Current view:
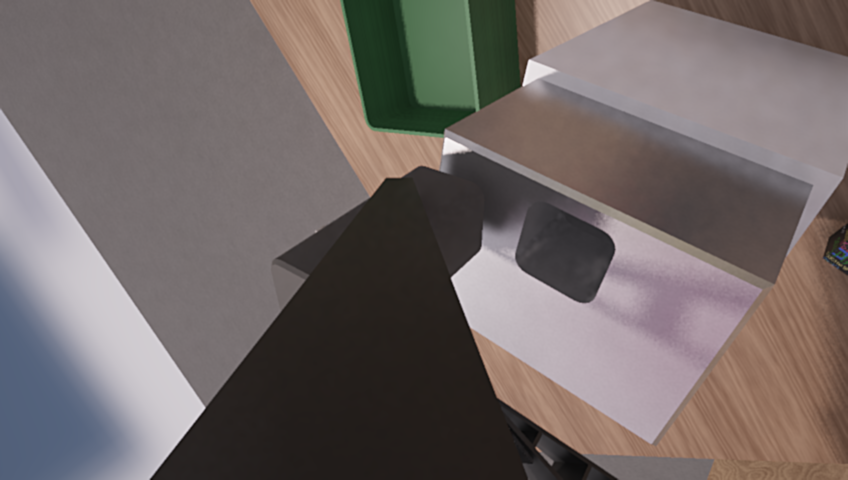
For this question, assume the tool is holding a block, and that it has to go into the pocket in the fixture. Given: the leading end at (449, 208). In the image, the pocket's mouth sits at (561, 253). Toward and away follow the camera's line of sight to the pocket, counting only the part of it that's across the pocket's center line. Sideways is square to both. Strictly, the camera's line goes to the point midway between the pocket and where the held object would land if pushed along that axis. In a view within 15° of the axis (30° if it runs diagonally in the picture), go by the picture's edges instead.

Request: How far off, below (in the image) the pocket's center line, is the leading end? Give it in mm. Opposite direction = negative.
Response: -31.4

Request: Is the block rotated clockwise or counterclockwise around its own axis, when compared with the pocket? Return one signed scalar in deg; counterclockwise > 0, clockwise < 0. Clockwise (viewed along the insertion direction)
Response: +8

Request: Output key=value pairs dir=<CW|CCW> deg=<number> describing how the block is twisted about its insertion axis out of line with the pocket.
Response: dir=CCW deg=8

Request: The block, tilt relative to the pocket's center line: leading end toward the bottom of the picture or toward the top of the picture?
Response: up

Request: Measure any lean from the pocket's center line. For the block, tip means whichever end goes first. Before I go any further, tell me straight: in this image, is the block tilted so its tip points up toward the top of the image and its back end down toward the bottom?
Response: Yes

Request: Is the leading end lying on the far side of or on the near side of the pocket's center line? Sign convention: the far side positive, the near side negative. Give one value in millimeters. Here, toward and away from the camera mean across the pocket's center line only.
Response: +15.8

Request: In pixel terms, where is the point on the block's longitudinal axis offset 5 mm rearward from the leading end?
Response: (439, 216)

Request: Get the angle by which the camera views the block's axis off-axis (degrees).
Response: 46

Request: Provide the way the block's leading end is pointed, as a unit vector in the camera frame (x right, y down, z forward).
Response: [0.60, -0.48, 0.64]

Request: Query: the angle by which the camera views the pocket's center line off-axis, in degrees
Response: 40

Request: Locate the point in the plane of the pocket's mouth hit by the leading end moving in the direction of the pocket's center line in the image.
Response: (461, 199)
